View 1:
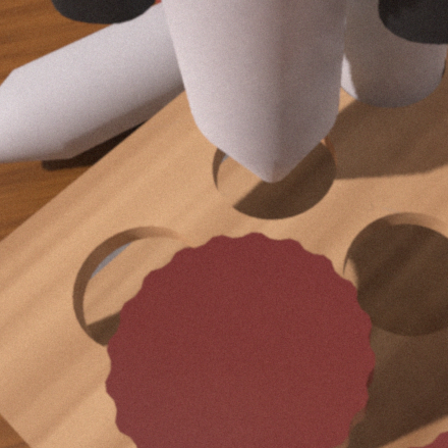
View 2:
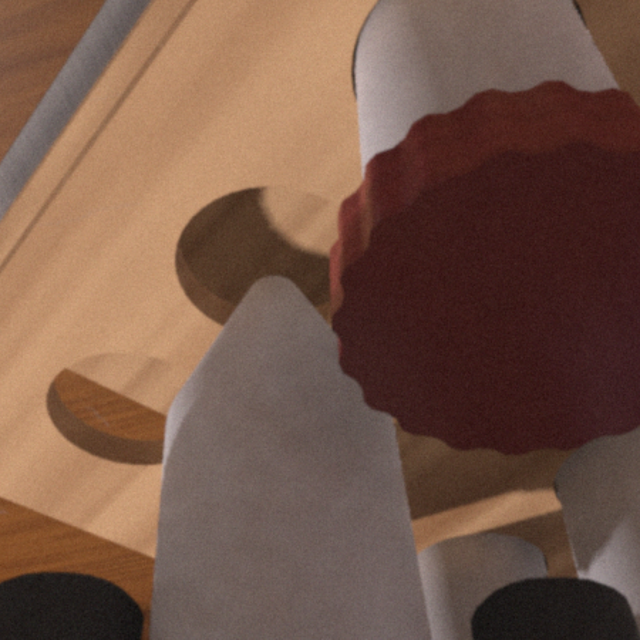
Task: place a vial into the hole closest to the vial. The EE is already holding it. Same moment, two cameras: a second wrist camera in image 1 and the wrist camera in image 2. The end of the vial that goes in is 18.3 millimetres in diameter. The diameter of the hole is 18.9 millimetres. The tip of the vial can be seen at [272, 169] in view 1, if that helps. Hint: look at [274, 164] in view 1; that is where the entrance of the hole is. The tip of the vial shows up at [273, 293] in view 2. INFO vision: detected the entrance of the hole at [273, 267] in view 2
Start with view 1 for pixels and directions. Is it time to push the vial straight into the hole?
No. Tilt the vial's rear end 4° left, pivoting on its tip. Move the vial 0.6 mm right and 1.8 mm farther from the camera. Then guide it straight in.
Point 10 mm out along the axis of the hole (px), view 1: [266, 124]
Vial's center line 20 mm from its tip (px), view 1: [263, 78]
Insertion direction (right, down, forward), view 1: [-0.01, 0.38, 0.92]
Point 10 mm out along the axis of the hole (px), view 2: [269, 341]
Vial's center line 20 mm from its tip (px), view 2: [281, 464]
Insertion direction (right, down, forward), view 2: [0.00, -0.63, 0.77]
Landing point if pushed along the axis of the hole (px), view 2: [274, 282]
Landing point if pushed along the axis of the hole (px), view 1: [273, 174]
